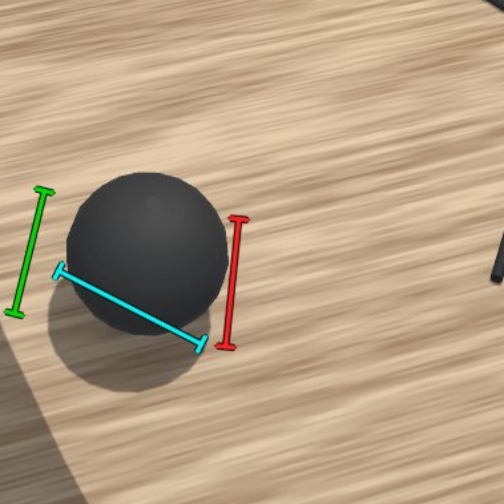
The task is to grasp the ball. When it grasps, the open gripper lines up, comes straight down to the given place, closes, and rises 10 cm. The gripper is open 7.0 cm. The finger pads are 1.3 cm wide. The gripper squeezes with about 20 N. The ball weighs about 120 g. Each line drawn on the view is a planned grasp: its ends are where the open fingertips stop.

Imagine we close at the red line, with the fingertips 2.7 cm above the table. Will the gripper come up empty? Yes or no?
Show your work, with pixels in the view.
Open fingertips: (225, 346) and (238, 218)
Way in: clear.
The fingers overlap it by 2.3 cm from their tips.
They only catch its edge, so the first finger pushes it aside.
Answer: Yes
